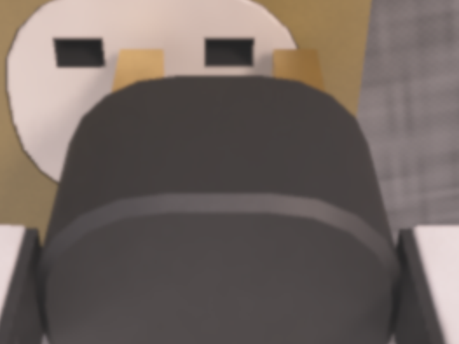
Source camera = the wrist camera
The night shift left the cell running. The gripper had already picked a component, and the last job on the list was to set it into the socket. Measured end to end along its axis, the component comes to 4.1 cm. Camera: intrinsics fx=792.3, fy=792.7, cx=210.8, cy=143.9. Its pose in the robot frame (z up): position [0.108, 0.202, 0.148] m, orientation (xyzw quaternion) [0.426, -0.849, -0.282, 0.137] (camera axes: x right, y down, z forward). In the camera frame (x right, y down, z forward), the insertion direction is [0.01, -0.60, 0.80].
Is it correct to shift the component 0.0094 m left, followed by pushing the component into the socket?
Yes. It's already straight, so go ahead.

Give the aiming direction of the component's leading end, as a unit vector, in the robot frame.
[0.00, 0.00, -1.00]

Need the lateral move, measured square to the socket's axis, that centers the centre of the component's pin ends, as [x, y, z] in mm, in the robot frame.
[5.8, 7.4, 0.0]

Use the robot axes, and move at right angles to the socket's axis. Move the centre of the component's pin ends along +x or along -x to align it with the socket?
+x
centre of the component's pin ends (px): (218, 113)
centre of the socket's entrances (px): (157, 106)
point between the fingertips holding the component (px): (218, 264)
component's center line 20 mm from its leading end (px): (218, 198)
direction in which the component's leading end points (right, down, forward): [0.01, -0.59, 0.80]
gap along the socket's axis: 0.0015 m
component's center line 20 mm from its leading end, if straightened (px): (218, 198)
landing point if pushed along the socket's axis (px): (218, 108)
